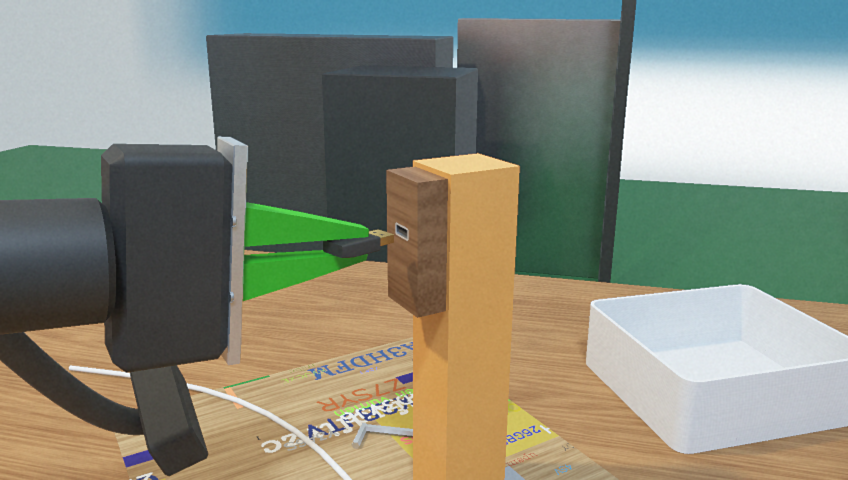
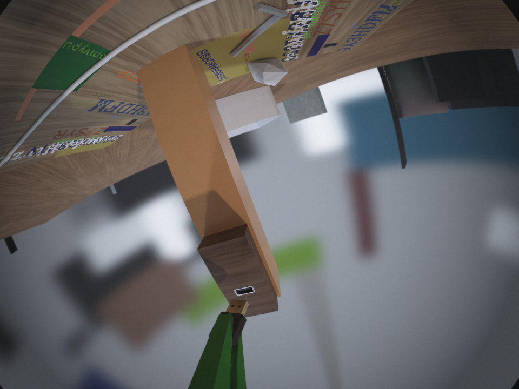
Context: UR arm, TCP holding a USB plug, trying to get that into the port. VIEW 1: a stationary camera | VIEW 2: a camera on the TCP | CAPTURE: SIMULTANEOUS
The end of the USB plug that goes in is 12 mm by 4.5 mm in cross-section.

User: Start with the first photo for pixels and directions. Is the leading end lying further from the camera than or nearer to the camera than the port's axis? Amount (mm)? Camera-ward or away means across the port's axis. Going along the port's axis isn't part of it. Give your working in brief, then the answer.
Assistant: The first photo: leading end at x=386, y=236, port at x=401, y=231
The second photo: leading end at x=240, y=301, port at x=244, y=291
Let g be the gap along the axis, d the offset away from the first photo's camera, and s the offset downward in the first photo
s ≈ 0.9 mm
In the first photo it looks 8.4 mm out along the axis: 0.89 g + 0.45 d = 8.4
In the second photo it looks 7.9 mm out along the axis: 0.7 g - 0.51 d - 0.5 s = 7.9
Solving: g = 10.5 mm, d = -2.0 mm
Answer: Nearer, 2.0 mm
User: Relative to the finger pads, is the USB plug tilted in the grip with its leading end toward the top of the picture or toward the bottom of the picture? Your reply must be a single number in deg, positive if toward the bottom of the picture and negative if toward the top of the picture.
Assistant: -3
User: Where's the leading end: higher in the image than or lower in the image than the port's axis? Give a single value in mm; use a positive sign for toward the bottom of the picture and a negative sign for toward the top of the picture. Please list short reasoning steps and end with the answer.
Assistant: Leading end at x=386, y=236, port at x=401, y=231
Gap along the axis ≈ 10.4 mm
Pushed straight in, it lands at x=403, y=233
Its miss has a component of 1.7 px toward the bottom of the picture
Scale that way ≈ 1.91 px/mm
Offset = 1.7 / 1.91 = 0.9 mm
Answer: 0.9
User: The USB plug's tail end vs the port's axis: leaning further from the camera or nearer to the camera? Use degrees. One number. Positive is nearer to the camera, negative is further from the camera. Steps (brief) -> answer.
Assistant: If it were straight, the USB plug would be seen about 64° from end-on
It's seen about 46° from end-on
Its tail end leans 64 - 46 = 18° nearer to the camera, so its leading end points further from the camera
Answer: 18
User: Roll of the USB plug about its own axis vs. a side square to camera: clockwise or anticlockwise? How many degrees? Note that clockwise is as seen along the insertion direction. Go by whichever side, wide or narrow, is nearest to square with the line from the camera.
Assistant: Clockwise, 22°
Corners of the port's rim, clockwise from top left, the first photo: x=396, y=224, x=407, y=230, x=407, y=239, x=396, y=233
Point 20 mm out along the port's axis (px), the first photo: x=367, y=237
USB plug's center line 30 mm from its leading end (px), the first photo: x=342, y=246
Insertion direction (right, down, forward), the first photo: [0.86, -0.15, 0.48]
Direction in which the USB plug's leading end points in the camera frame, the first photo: [0.66, -0.17, 0.73]
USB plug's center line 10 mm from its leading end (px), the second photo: x=234, y=313
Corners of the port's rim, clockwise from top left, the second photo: x=235, y=290, x=251, y=286, x=253, y=291, x=237, y=294
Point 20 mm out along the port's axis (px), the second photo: x=242, y=311
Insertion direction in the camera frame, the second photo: [0.02, -0.31, 0.95]
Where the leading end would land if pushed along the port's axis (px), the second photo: x=241, y=291
